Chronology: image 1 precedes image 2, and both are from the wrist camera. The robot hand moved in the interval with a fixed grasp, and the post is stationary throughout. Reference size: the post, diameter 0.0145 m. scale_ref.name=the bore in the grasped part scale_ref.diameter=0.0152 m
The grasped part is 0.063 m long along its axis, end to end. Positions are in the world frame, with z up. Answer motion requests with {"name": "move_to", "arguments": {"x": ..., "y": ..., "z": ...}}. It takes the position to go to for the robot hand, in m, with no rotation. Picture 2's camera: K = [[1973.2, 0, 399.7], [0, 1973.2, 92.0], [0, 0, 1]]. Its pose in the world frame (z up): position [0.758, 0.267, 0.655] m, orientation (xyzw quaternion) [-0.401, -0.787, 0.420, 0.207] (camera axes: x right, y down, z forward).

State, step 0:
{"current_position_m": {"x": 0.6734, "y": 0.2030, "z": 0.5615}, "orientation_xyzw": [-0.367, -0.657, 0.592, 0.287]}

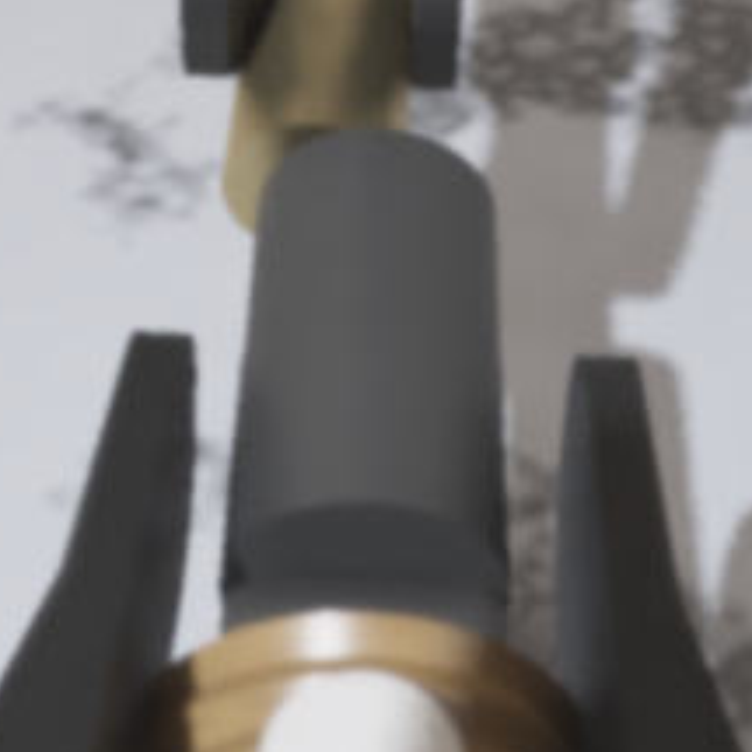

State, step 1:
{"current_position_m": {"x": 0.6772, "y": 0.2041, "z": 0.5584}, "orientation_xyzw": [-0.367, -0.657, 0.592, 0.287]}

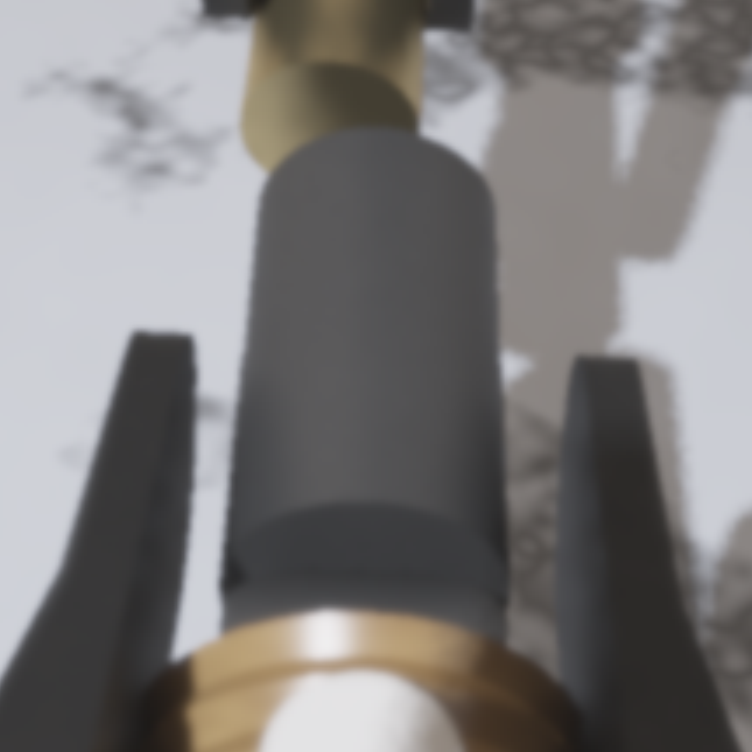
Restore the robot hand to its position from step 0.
{"name": "move_to", "arguments": {"x": 0.6734, "y": 0.2030, "z": 0.5615}}
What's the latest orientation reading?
[-0.367, -0.657, 0.592, 0.287]
